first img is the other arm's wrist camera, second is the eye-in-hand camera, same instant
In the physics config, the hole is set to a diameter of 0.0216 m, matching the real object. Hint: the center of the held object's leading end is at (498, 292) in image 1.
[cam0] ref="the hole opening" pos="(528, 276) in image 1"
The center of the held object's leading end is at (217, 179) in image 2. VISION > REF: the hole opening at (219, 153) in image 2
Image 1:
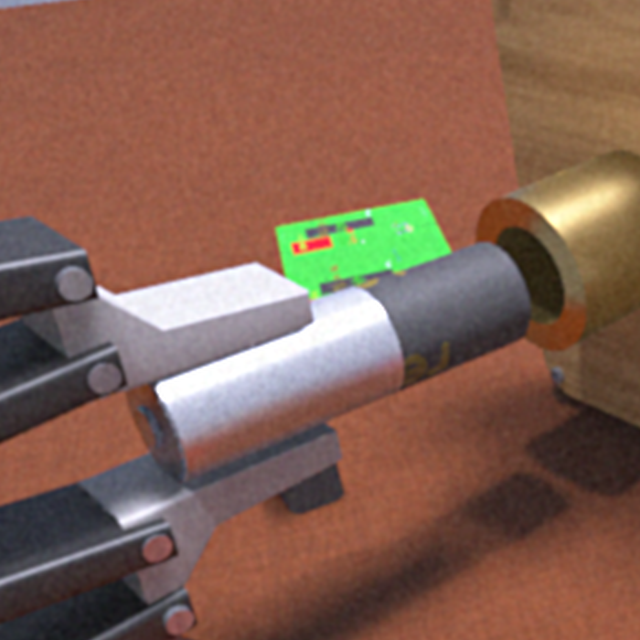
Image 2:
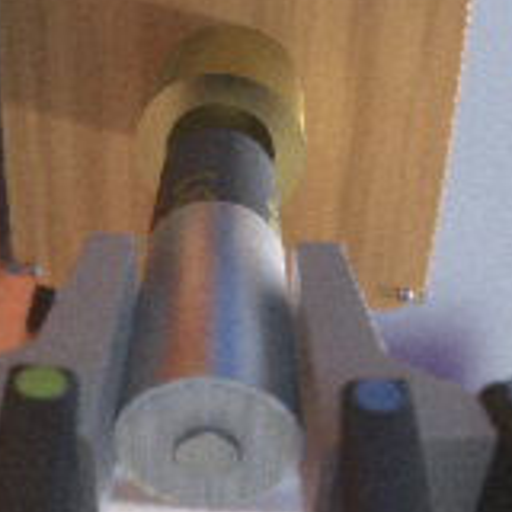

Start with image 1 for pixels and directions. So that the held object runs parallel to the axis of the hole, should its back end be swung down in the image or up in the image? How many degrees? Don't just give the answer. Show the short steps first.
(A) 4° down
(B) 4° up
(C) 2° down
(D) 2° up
Tip at (498, 292)
50 mm back along its center line: (266, 381)
If it were straight, that would be at (277, 399)
The difference has a component of 20.5 px up in the image
At about 5.86 px/mm, that's 20.5 / 5.86 = 3.5 mm
Its back end leans asin(3.5 / 50) = 4° that way, so its tip points down in the image
So: A
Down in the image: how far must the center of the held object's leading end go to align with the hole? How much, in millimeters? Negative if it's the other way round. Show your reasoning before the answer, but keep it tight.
Tip at (498, 292), hole at (528, 276)
Gap along the axis ≈ 8.9 mm
Pushed straight in, it lands at (532, 276)
Its miss has a component of 1.5 px down in the image
Scale that way ≈ 4.95 px/mm
Offset = 1.5 / 4.95 = 0.3 mm
So: -0.3
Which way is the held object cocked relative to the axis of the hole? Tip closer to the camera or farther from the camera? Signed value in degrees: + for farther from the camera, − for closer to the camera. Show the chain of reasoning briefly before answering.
If it were straight, the held object would be seen about 58° from end-on
It's seen about 59° from end-on
Its back end leans 59 - 58 = 1° farther from the camera, so its tip points closer to the camera
So: -1
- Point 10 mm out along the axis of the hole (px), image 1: (491, 294)
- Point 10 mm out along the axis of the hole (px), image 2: (215, 177)
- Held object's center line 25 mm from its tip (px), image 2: (214, 247)
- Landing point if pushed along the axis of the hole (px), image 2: (220, 158)
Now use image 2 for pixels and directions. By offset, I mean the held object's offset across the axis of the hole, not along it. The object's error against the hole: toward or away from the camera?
Away
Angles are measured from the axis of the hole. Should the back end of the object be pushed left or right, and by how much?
Left, 3°
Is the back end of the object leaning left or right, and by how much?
Right, 3°
